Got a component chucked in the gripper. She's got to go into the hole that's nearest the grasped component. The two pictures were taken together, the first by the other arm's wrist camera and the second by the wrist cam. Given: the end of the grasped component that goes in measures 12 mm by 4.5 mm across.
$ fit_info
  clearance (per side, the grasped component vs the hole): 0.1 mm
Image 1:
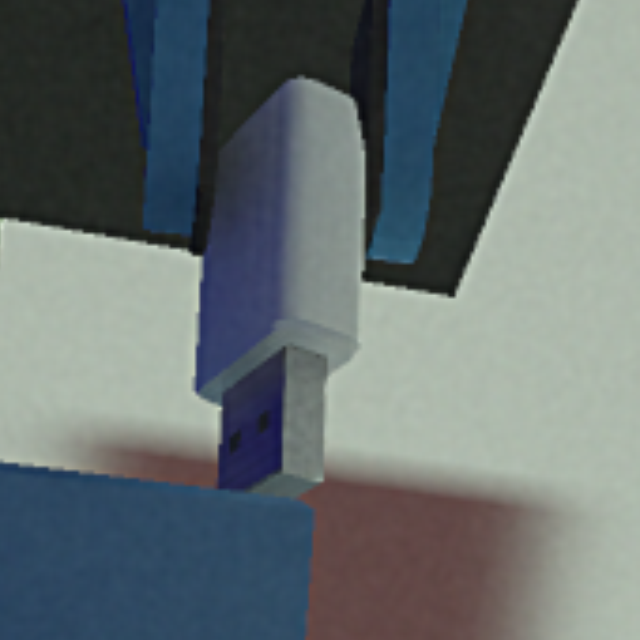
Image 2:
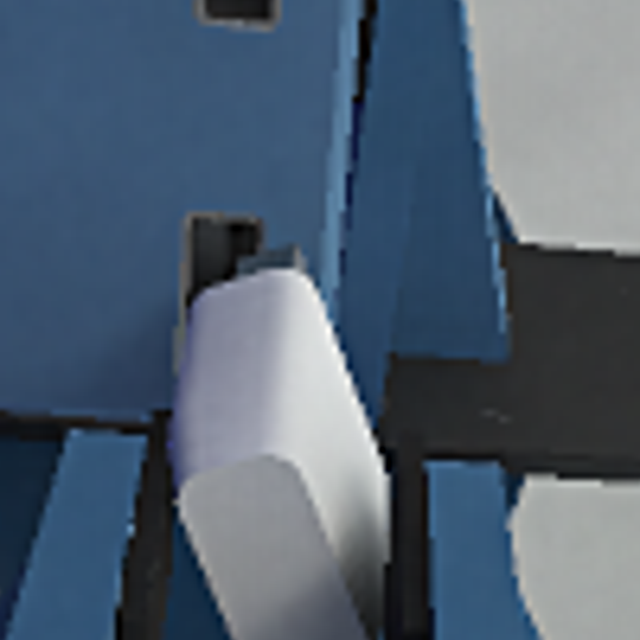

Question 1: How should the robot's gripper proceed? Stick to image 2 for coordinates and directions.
Turn the component 23.5° clockwise, as seen from its rear end. Shift the component 5 mm to the left. Then slide it straight in.
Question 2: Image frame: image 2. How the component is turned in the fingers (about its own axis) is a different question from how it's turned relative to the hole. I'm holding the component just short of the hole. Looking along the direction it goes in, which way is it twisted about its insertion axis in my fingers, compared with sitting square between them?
Counterclockwise
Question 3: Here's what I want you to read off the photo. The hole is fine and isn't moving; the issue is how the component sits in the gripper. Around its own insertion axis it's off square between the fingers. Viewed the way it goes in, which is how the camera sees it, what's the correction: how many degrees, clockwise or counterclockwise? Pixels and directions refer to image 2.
23.5 degrees clockwise
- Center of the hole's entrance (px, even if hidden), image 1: (205, 527)
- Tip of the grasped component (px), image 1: (267, 497)
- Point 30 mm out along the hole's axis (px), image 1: (231, 220)
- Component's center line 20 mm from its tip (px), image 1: (277, 295)
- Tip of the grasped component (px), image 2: (295, 325)
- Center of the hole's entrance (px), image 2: (220, 298)
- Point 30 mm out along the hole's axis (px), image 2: (205, 503)
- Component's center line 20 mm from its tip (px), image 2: (285, 450)
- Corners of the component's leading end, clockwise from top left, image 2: (235, 259), (296, 240), (353, 389), (293, 406)
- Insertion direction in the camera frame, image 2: [-0.11, -0.53, 0.84]
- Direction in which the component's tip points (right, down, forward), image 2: [-0.09, -0.51, 0.86]
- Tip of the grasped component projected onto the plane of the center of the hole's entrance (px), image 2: (295, 304)
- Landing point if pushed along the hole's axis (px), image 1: (265, 535)
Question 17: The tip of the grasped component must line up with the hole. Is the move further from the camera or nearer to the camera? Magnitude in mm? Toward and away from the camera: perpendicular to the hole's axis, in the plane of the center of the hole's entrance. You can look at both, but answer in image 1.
0 mm
